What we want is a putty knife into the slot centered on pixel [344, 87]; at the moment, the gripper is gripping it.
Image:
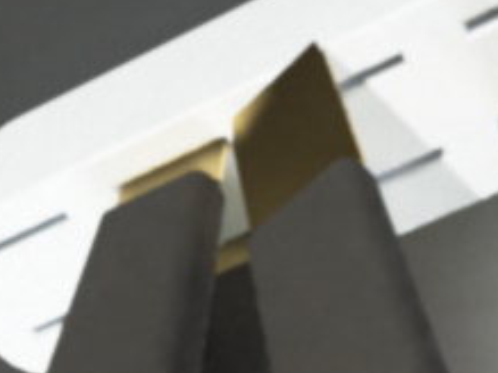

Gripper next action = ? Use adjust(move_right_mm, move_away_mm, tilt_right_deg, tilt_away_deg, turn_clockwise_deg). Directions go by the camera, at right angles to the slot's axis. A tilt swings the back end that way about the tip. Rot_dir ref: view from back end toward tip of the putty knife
adjust(13.1, 0.8, -10, -8, 16)

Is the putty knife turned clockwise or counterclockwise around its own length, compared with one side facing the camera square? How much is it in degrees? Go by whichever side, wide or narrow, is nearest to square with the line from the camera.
30° counterclockwise

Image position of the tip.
[272, 80]

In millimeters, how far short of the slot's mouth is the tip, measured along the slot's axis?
1.1 mm

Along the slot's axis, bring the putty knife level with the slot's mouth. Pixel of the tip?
[273, 78]

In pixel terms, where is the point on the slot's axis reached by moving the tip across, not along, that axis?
[344, 89]
